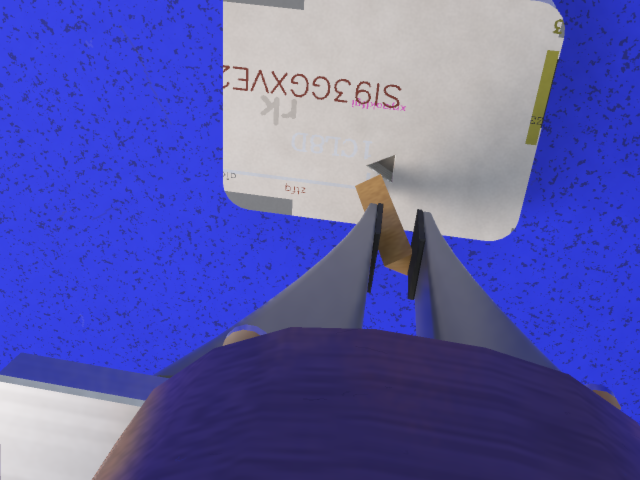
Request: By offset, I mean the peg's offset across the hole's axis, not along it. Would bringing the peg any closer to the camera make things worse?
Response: No
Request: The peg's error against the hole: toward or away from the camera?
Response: Away
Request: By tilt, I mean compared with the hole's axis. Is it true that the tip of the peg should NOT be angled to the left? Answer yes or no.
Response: yes
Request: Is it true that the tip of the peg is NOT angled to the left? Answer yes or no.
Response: no
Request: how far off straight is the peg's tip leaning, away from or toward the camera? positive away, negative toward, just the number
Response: -12°
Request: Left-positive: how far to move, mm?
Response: -2.9 mm
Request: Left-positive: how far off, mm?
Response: 2.9 mm
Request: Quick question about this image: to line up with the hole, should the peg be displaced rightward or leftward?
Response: It should be displaced rightward.
